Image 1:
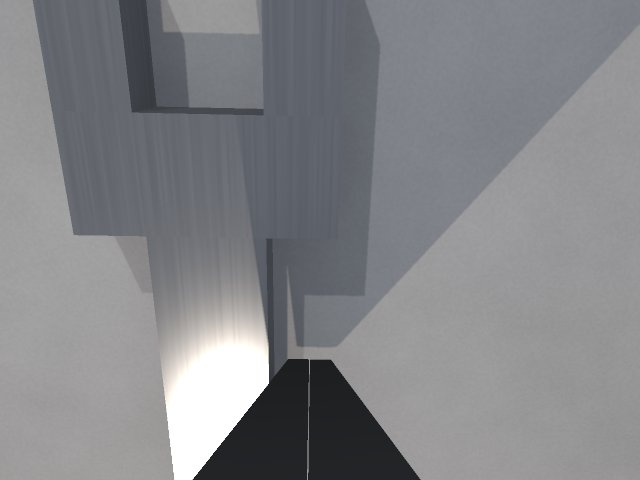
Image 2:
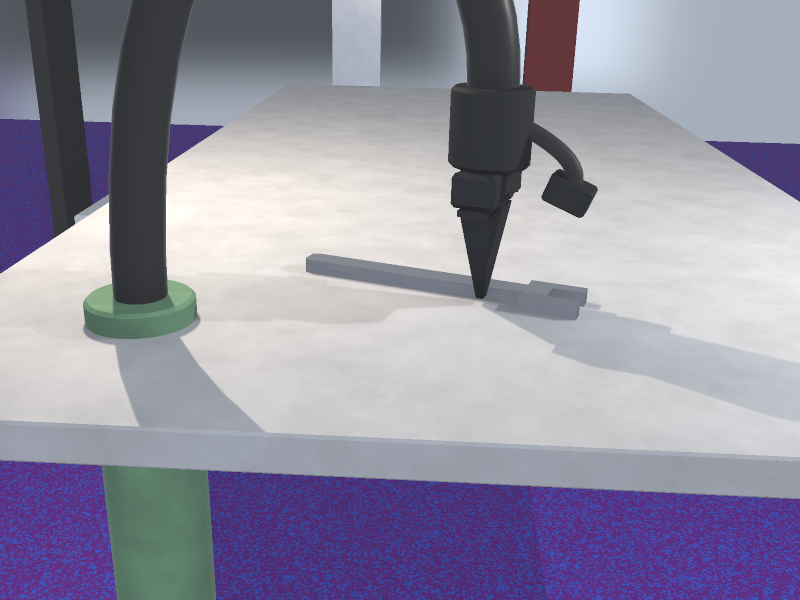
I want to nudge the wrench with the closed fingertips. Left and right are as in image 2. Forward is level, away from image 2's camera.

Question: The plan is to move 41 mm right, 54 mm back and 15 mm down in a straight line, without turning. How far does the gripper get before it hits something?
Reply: About 27 mm
